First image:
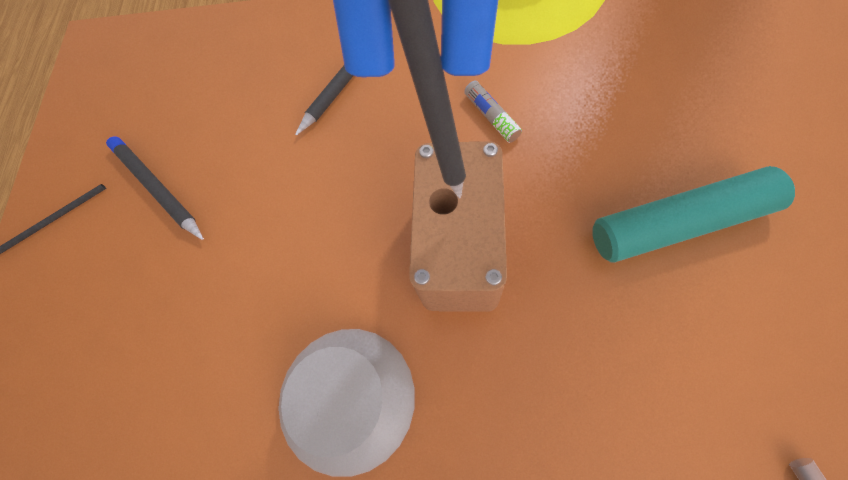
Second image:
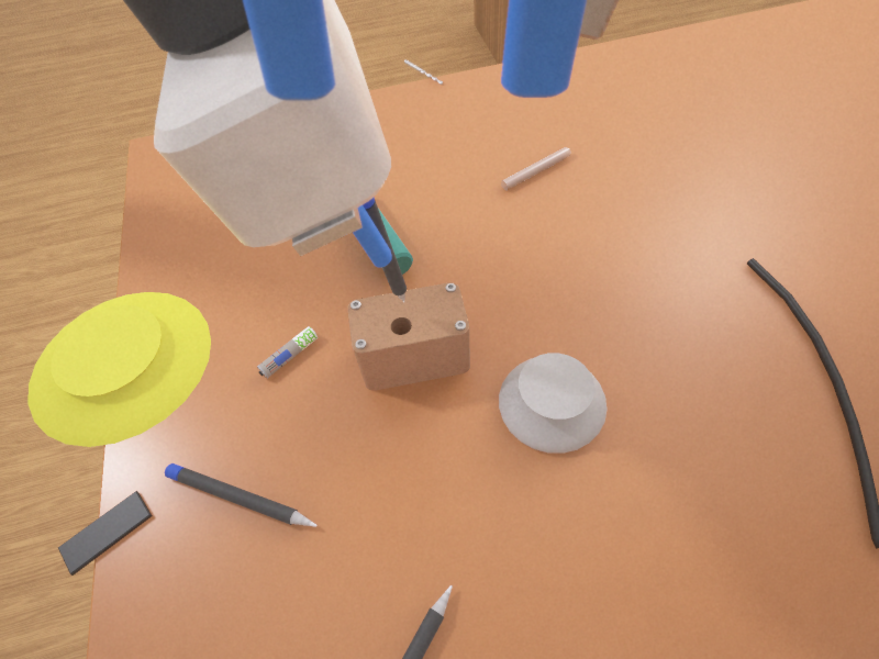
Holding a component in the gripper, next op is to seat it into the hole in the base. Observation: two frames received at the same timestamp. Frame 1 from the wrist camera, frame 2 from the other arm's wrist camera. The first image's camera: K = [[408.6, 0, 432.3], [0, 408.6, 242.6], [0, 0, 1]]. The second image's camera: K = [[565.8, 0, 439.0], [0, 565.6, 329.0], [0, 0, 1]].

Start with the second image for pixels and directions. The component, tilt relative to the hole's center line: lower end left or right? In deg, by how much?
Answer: 6° right
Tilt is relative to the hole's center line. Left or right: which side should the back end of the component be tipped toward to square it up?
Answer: Right
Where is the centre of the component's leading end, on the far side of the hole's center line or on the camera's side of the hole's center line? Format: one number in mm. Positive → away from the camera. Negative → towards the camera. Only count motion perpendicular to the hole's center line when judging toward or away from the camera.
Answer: 7.5
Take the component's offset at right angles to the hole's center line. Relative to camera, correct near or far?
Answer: Near
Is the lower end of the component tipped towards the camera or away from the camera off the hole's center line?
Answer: Away
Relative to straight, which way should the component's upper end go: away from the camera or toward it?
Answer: Its upper end should go away from the camera.
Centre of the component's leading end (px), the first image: [459, 197]
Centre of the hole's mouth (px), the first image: [443, 201]
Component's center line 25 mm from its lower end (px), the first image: [450, 160]
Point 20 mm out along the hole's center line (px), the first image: [440, 179]
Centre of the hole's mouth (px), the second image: [401, 326]
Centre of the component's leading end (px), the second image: [404, 301]
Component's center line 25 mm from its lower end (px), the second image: [395, 279]
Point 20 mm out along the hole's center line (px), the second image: [397, 306]
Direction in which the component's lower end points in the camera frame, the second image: [0.13, 0.44, 0.89]
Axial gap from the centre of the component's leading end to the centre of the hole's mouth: 12.9 mm
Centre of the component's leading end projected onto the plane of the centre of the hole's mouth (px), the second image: [406, 314]
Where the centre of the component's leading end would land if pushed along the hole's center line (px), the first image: [460, 210]
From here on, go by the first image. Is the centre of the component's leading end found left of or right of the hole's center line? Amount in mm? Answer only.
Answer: 7.1 mm right
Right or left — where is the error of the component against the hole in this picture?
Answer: Right
